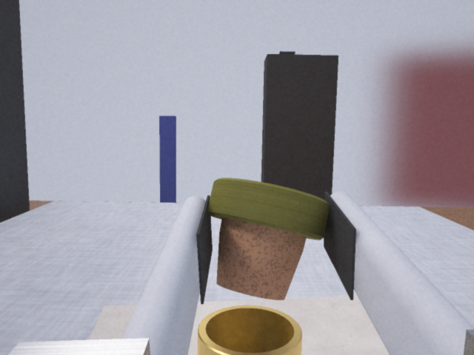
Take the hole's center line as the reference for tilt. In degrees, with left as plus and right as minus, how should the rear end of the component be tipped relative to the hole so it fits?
+11.0°
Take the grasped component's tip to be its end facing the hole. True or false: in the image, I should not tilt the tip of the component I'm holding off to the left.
True
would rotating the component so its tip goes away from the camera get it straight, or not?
yes
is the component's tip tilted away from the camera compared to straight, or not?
no
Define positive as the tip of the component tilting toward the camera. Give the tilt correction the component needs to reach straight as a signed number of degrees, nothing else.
-16.4
